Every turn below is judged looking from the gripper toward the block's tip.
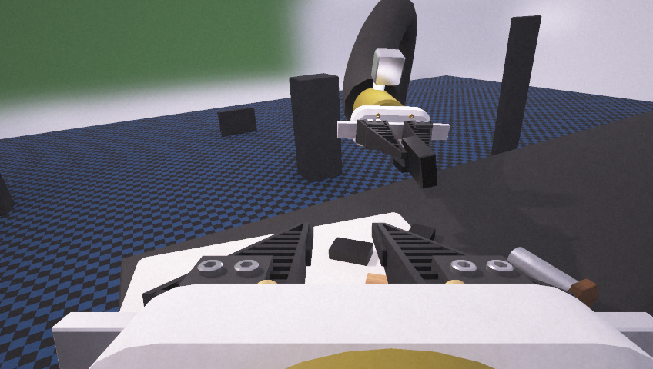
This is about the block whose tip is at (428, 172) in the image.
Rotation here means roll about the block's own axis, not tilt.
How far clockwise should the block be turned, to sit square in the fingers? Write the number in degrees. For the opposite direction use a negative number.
-14

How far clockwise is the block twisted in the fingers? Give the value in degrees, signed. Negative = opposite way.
+14

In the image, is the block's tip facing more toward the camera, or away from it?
toward
